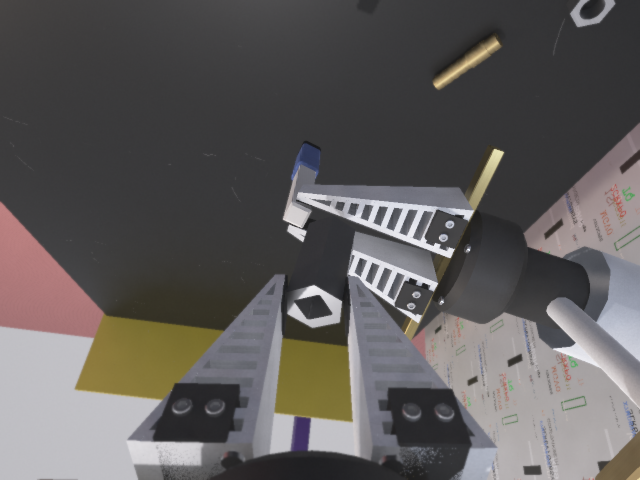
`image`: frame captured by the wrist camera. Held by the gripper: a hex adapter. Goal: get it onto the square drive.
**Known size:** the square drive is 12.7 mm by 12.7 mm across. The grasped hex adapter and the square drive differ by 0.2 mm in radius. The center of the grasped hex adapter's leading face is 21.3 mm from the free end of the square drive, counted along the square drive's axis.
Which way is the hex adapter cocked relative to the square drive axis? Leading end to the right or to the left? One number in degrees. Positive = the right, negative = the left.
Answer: +8

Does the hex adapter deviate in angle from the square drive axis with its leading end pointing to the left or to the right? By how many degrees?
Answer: right, 8°

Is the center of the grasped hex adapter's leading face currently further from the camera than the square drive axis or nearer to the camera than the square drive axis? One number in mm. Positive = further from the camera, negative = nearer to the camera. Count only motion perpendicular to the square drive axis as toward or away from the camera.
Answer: +0.2

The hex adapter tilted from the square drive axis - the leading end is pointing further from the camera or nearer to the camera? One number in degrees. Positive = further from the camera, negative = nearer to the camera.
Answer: -13

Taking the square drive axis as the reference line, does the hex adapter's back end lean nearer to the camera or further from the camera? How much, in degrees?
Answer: further, 13°

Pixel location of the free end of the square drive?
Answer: (296, 216)

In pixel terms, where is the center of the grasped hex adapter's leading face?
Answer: (331, 236)

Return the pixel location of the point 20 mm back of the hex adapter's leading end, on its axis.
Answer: (325, 261)

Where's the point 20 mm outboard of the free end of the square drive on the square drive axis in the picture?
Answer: (294, 231)

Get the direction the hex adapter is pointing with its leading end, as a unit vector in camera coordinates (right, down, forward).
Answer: [0.18, -0.62, 0.76]

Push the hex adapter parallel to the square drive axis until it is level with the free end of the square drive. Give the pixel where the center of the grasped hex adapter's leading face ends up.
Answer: (331, 219)

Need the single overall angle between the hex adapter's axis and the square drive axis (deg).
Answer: 15°
